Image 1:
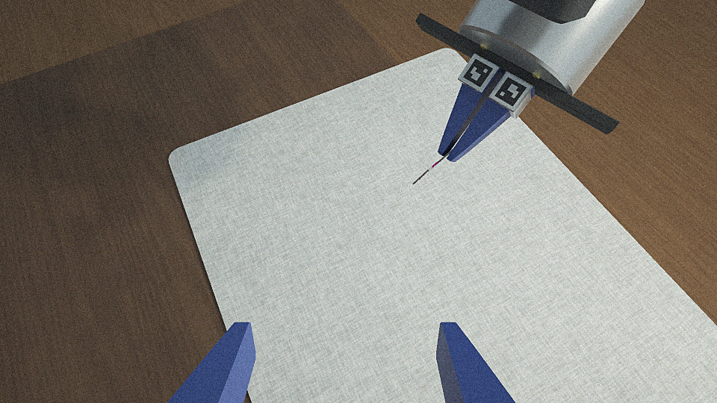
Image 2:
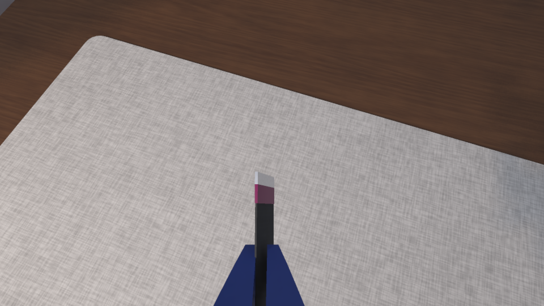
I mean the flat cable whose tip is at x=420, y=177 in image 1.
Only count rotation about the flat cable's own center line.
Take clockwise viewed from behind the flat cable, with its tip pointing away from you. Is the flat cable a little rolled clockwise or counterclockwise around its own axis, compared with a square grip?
counterclockwise
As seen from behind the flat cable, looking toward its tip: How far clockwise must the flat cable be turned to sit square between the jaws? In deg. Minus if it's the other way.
17
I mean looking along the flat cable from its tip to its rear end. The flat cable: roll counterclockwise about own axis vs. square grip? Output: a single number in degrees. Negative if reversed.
-17
